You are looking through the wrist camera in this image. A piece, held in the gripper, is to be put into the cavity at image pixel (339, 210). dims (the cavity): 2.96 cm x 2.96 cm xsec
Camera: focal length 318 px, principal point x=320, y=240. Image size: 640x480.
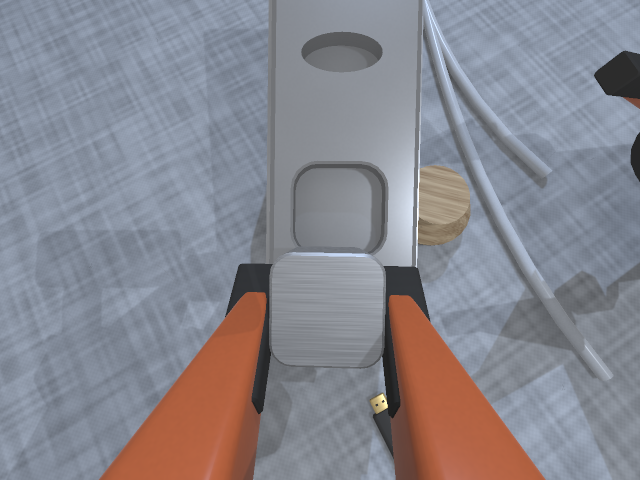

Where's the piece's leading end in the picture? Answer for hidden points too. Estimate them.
x=327, y=289
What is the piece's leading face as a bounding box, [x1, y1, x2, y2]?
[286, 248, 368, 329]
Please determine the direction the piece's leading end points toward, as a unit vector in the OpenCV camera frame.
[0.03, -0.03, 1.00]
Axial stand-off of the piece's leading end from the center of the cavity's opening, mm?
Unclear when looking along the axis: probably 10 to 21 mm. A side view would help.
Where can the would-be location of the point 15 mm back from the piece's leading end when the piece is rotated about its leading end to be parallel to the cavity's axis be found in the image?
x=327, y=301
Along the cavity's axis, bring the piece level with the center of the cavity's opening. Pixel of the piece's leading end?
x=327, y=278
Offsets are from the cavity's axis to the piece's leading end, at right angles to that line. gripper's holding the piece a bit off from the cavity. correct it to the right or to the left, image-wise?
to the right
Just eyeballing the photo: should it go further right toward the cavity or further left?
It should go further right.
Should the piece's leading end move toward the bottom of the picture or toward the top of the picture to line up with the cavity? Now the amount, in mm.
up, 22.0 mm
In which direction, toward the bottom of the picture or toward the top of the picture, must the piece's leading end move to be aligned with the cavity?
up
